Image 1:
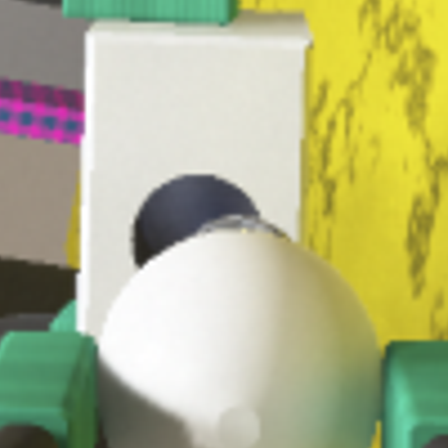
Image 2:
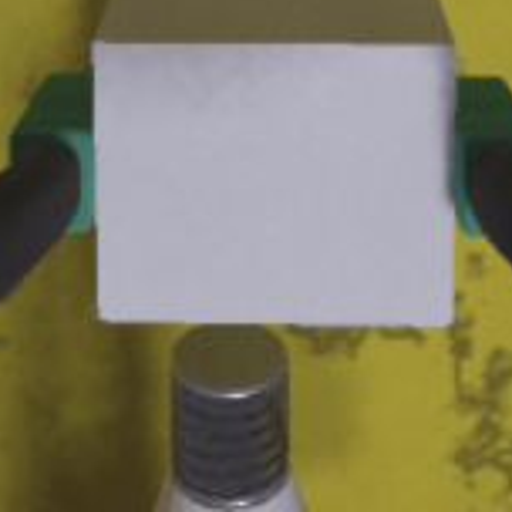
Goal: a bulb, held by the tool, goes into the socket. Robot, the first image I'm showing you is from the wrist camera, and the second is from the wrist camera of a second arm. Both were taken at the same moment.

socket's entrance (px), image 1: (198, 241)
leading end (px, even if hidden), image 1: (241, 283)
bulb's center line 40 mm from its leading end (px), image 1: (239, 393)
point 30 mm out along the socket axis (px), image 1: (190, 305)
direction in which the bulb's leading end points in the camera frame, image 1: [0.02, 0.00, 1.00]
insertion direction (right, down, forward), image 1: [0.02, 0.00, 1.00]
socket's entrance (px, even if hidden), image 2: (231, 257)
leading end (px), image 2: (229, 352)
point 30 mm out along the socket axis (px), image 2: (233, 465)
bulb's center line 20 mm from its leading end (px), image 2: (230, 485)
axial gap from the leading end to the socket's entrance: 17.4 mm
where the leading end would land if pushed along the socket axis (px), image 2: (228, 234)
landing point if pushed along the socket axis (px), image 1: (241, 247)

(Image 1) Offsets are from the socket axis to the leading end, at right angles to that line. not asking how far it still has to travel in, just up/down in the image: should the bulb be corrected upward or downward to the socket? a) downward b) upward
b

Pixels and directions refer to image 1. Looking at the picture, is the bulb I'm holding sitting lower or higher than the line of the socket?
lower
